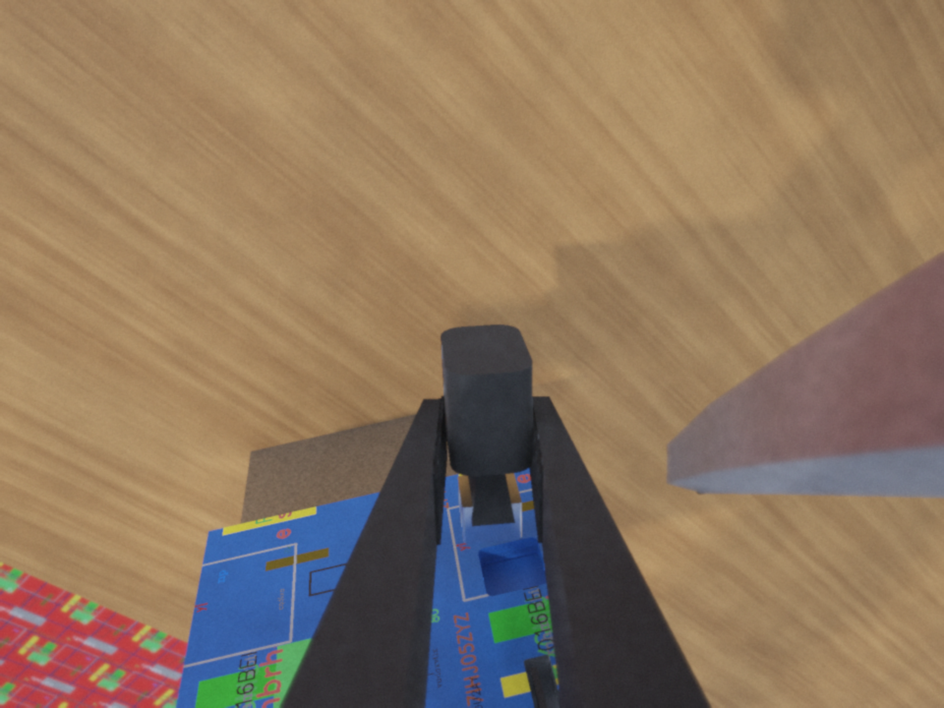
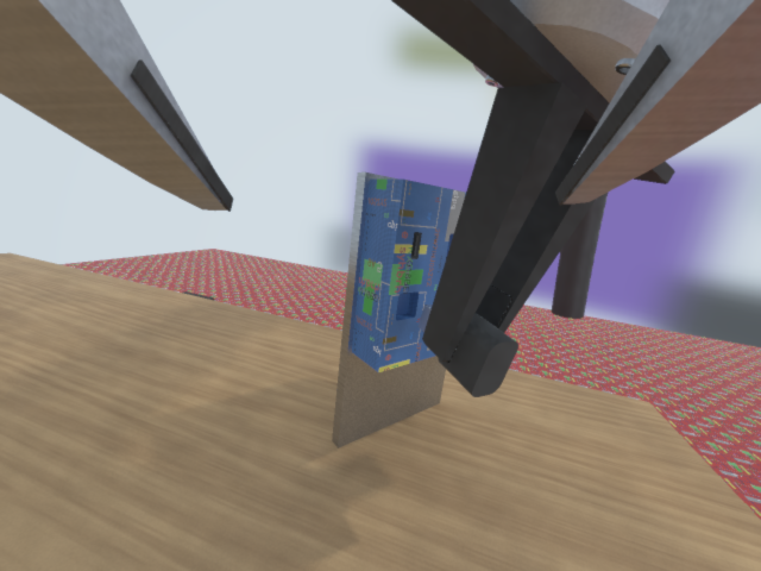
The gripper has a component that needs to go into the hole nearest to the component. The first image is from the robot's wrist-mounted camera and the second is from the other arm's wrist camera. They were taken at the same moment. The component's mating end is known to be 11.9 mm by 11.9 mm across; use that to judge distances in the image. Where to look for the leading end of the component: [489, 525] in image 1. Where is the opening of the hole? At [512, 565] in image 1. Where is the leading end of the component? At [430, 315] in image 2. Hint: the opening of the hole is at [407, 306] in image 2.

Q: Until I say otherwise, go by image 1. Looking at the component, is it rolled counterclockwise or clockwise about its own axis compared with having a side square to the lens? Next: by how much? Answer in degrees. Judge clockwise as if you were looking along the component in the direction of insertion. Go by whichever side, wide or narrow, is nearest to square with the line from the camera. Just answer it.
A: Counterclockwise, 5°

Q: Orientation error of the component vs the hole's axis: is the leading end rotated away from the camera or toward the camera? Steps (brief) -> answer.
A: Leading end at [489, 525]
30 mm back along its center line: [485, 395]
If it were straight, that would be at [465, 412]
The difference has a component of 16.9 px away from the camera
At about 3.18 px/mm, that's 16.9 / 3.18 = 5.3 mm
Its rear end leans asin(5.3 / 30) = 10° that way, so its leading end points toward the camera
So: Toward

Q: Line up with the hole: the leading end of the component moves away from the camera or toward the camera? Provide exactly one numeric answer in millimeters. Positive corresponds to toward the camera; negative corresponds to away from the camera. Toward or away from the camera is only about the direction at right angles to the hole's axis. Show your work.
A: Image 1: leading end at [489, 525], hole at [512, 565]
Image 2: leading end at [430, 315], hole at [407, 306]
Let g be the gap along the axis, d the offset away from image 1's camera, and s the offset to the right in image 1
s ≈ -3.0 mm
In image 1 it looks 8.8 mm out along the axis: 0.66 g + 0.75 d + 0.01 s = 8.8
In image 2 it looks -0.6 mm across the axis (down is positive): 0.93 d + 0.36 s = -0.6
Solving: g = 12.8 mm, d = 0.5 mm
So: 0.5

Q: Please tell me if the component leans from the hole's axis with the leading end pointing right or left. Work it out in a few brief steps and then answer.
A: Leading end at [489, 525]
30 mm back along its center line: [485, 395]
If it were straight, that would be at [465, 412]
The difference has a component of 23.4 px right
At about 5.28 px/mm, that's 23.4 / 5.28 = 4.4 mm
Its rear end leans asin(4.4 / 30) = 8° that way, so its leading end points left
So: Left

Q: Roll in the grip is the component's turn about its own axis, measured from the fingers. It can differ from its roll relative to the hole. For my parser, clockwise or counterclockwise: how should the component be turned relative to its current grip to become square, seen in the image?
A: clockwise

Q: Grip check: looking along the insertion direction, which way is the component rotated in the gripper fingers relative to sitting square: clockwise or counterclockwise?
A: Counterclockwise
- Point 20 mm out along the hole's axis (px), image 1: [499, 499]
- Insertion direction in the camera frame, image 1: [0.16, 0.82, 0.55]
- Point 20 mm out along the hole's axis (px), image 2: [438, 320]
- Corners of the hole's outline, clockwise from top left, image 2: [399, 293], [419, 291], [415, 317], [395, 320]
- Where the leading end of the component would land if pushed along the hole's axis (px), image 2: [411, 306]
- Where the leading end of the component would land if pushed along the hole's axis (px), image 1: [498, 566]

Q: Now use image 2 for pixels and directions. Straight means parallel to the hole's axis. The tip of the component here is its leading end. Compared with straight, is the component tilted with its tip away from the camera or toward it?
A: It's tilted with its tip away from the camera.

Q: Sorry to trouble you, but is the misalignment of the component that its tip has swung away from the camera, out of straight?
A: Yes
